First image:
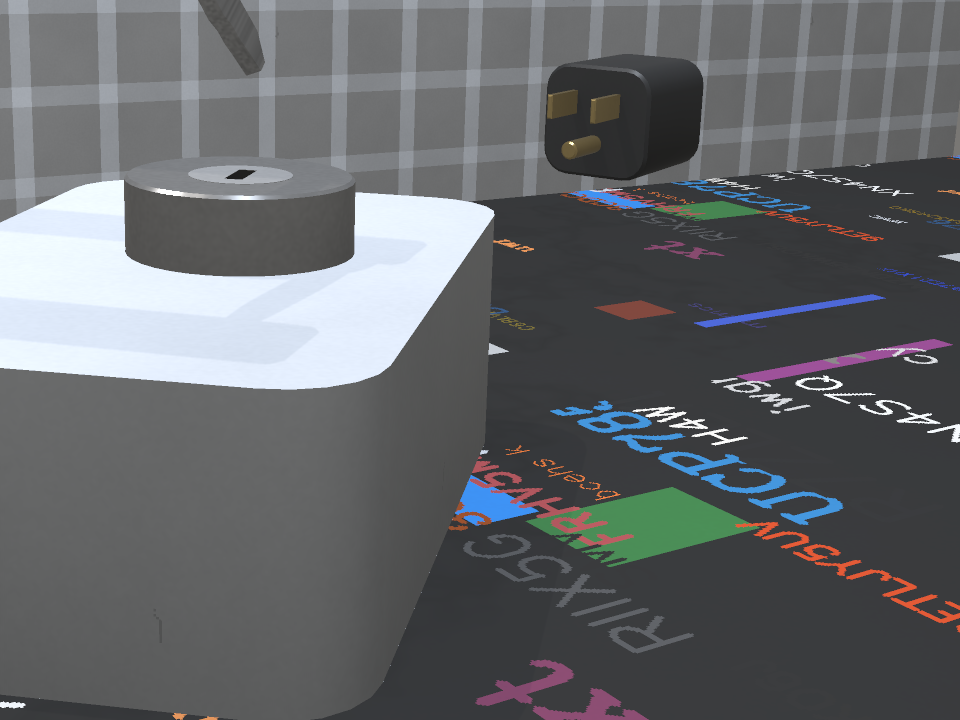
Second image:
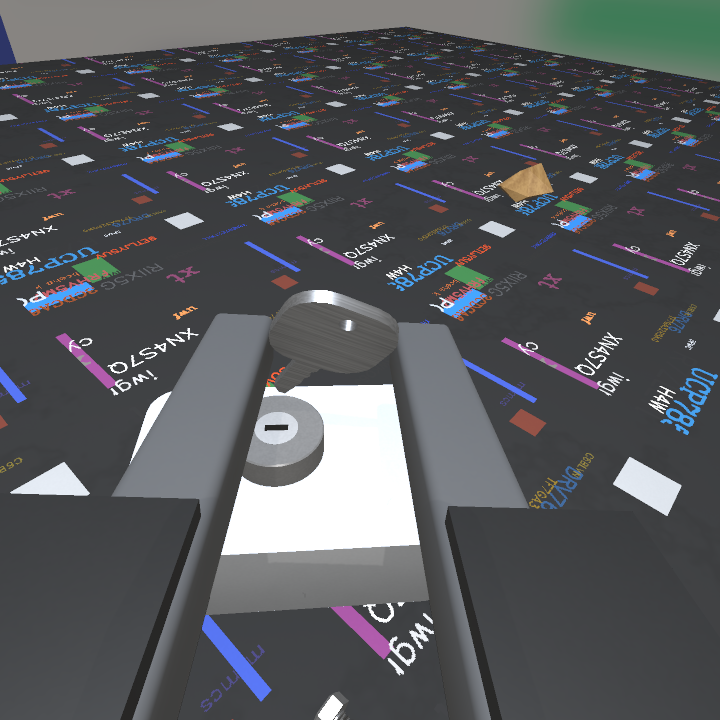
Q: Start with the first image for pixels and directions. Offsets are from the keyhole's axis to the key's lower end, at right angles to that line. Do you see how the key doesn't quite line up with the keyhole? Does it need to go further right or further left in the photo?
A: It needs to go further left.
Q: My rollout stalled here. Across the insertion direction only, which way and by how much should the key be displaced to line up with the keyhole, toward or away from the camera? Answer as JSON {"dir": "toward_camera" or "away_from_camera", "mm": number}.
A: {"dir": "away_from_camera", "mm": 2.7}
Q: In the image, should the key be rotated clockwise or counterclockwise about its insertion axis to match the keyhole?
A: counterclockwise
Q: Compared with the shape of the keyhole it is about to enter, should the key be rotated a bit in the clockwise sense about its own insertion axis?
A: No
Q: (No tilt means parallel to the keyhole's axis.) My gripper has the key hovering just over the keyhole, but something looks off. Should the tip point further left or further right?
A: Further left.
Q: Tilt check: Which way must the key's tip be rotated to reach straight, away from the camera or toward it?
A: The tip must be rotated 18° toward the camera.
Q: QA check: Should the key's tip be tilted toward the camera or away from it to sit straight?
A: The tip should be tilted 18° toward the camera.
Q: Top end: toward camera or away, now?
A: toward
